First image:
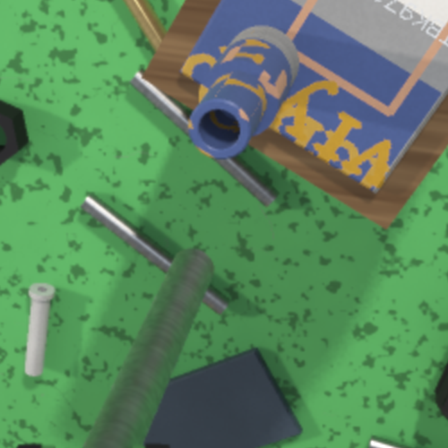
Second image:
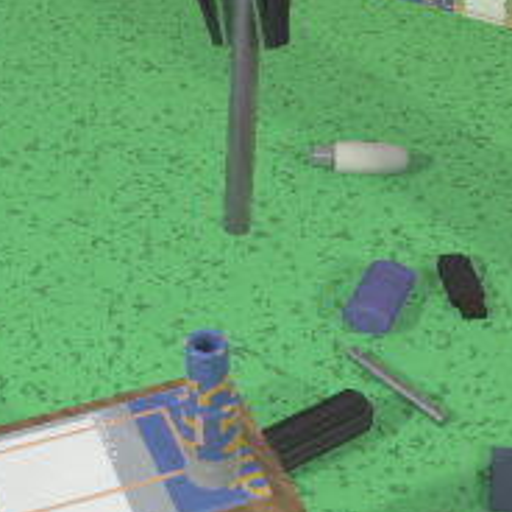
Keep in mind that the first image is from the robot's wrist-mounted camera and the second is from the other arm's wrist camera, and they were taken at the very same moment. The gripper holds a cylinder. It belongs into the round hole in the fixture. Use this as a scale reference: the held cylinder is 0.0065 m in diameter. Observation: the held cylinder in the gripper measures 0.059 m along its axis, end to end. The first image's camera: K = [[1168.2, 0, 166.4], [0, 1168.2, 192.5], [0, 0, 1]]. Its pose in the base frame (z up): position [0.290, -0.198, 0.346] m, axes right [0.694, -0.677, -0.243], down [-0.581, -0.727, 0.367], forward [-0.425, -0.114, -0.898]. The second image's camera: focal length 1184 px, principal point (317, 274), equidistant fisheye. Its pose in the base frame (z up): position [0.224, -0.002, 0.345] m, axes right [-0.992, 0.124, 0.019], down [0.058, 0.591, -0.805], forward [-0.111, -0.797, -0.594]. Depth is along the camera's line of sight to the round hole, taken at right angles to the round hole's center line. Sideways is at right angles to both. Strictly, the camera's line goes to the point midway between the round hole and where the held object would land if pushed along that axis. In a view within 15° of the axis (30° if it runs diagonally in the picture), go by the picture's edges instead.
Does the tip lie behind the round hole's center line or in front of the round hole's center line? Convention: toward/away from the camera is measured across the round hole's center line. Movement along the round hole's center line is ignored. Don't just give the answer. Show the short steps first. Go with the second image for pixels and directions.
The second image: tip at (237, 228), round hole at (206, 341)
The first image: tip at (193, 266), round hole at (219, 130)
Let g be the gap along the axis, d the offset away from the second image's camera, and s the offset to the right in the second image
s ≈ 8.2 mm
In the second image it looks 25.7 mm out along the axis: 0.77 g + 0.64 d - 0.01 s = 25.7
In the first image it looks 7.9 mm across the axis (right is positive): 0.95 d - 0.31 s = 7.9
Solving: g = 24.3 mm, d = 11.0 mm
Final answer: Behind
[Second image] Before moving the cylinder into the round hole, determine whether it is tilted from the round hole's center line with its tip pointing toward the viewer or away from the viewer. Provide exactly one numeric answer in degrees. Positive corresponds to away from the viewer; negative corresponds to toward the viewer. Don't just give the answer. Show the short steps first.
If it were straight, the cylinder would be seen about 56° from end-on
It's seen about 60° from end-on
Its rear end leans 60 - 56 = 4° away from the viewer, so its tip points toward the viewer
Final answer: -4
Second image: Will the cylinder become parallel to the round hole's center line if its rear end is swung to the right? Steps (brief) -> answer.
Tip at (237, 228)
50 mm back along its center line: (247, 25)
If it were straight, that would be at (233, 30)
The difference has a component of 14.3 px to the right
At about 4.74 px/mm, that's 14.3 / 4.74 = 3.0 mm
Its rear end leans asin(3.0 / 50) = 3° that way, so its tip points to the left
Final answer: No
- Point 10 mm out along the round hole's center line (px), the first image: (206, 150)
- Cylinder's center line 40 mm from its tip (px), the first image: (119, 430)
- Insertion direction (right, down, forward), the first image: [0.24, -0.37, 0.90]
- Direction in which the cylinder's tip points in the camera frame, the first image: [0.24, -0.45, 0.86]
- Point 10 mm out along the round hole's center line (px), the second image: (204, 308)
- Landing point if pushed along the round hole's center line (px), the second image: (239, 311)
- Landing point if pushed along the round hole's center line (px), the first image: (225, 206)
